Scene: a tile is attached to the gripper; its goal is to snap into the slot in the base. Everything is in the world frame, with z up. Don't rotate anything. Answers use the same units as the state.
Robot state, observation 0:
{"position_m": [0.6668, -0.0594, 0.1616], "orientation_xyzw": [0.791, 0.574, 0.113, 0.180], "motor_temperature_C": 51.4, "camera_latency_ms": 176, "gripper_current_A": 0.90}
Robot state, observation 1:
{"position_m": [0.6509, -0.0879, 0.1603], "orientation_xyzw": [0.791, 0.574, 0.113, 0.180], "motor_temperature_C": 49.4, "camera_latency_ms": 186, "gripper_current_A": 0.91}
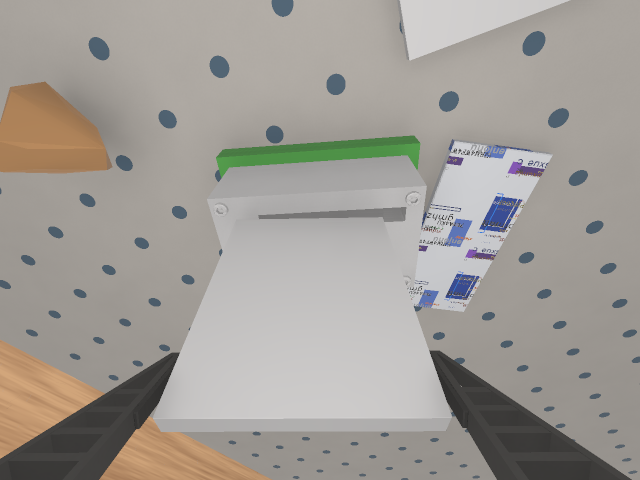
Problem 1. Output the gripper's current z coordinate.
0.1603 m

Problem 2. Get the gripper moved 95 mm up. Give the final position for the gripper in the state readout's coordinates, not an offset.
[0.6509, -0.0879, 0.2553]

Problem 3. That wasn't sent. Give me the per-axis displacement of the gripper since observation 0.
[-0.0159, -0.0285, -0.0013]
